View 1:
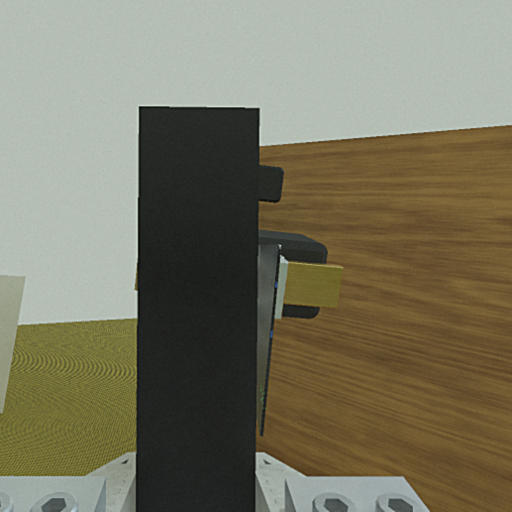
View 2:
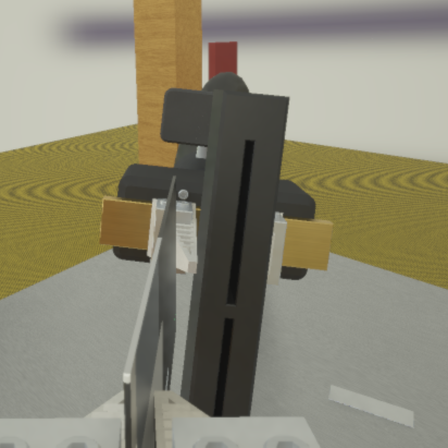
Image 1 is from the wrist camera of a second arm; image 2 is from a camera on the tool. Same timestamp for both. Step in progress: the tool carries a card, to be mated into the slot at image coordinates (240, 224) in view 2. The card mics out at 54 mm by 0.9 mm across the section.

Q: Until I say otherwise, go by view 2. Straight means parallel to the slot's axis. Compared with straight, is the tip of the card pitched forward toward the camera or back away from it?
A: The tip is pitched forward toward the camera.

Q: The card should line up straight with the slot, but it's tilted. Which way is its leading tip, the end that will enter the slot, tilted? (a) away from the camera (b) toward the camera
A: b

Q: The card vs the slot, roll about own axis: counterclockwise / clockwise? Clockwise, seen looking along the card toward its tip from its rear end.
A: counterclockwise

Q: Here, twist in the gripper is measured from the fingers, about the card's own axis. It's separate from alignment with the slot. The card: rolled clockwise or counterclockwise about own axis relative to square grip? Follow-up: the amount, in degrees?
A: 1° counterclockwise

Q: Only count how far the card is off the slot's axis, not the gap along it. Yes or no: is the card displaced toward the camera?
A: No
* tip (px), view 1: [271, 339]
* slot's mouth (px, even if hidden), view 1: [199, 301]
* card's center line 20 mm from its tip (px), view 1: [263, 325]
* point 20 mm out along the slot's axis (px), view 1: [198, 287]
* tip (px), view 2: [174, 255]
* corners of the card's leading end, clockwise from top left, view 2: [173, 179], [176, 180], [176, 327], [173, 327]
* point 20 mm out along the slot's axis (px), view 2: [250, 246]
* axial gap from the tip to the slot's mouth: 4.2 mm
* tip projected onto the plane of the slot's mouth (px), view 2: [174, 250]
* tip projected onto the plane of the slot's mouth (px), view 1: [273, 344]
